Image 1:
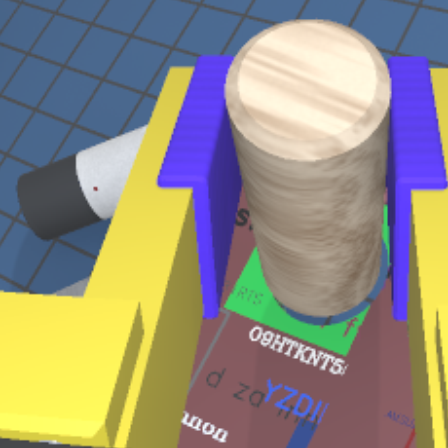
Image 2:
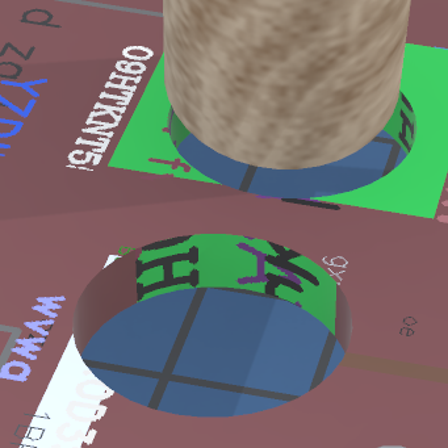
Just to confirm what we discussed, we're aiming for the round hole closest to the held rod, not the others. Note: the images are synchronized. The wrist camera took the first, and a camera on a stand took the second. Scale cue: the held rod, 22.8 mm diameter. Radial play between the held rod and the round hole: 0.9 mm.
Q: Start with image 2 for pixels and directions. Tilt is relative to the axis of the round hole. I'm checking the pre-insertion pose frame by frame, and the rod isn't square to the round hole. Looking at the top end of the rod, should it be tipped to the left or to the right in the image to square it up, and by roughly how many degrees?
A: To the left, about 2°
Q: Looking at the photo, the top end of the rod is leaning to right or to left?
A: right
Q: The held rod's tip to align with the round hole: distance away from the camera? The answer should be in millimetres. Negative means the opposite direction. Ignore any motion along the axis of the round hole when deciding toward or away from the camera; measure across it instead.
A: +0.2
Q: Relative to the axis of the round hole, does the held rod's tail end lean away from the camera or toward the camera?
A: toward
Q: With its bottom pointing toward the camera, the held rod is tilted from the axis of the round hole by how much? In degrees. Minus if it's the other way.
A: -16
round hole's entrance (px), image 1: (327, 267)
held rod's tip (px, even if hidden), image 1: (321, 264)
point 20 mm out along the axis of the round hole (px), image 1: (295, 225)
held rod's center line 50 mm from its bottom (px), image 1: (311, 143)
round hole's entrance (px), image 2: (292, 121)
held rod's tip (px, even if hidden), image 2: (282, 88)
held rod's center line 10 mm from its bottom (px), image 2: (285, 19)
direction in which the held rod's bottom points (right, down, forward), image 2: [-0.10, 0.52, 0.85]
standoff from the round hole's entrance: 4.1 mm
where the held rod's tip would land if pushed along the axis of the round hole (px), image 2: (281, 122)
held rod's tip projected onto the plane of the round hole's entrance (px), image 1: (327, 272)
